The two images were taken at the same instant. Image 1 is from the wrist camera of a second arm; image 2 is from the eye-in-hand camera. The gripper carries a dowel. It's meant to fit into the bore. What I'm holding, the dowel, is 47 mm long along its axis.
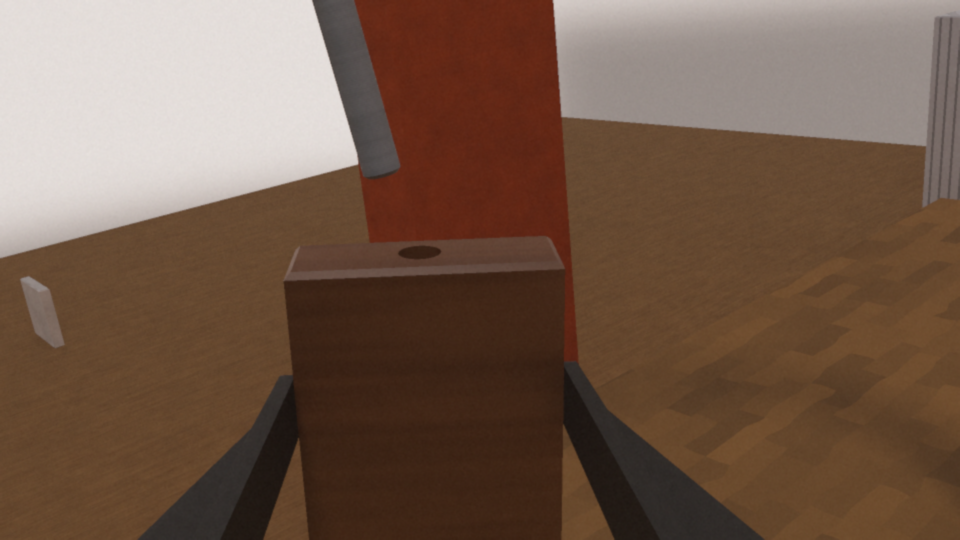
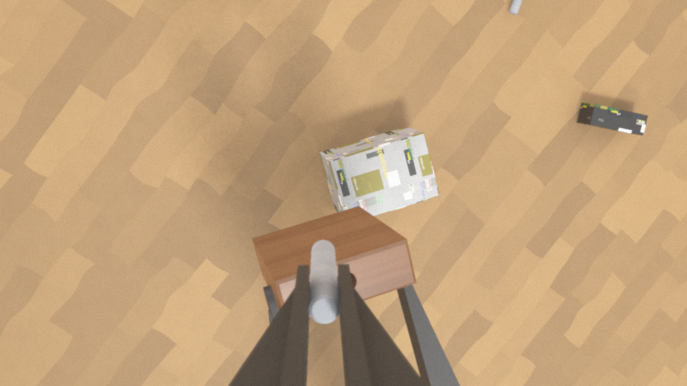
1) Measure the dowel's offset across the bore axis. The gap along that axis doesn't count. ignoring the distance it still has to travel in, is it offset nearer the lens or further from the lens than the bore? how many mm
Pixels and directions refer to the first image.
further from the lens, 15.5 mm
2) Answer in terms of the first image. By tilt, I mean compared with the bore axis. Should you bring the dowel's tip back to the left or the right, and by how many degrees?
The left, 13°
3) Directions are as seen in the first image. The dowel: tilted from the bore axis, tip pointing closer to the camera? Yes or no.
yes
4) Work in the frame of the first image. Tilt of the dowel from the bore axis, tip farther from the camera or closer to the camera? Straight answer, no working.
closer
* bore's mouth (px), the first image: (419, 252)
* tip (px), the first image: (383, 175)
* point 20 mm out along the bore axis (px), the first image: (414, 129)
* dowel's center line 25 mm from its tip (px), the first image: (341, 31)
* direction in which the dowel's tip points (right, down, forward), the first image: [0.24, 0.93, 0.29]
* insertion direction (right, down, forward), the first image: [0.02, 0.94, 0.33]
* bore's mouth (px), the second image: (345, 282)
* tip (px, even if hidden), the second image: (323, 250)
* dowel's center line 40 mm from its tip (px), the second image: (324, 298)
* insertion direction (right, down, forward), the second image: [-0.26, -0.18, 0.95]
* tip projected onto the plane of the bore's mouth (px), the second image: (315, 242)
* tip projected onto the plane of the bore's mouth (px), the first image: (385, 226)
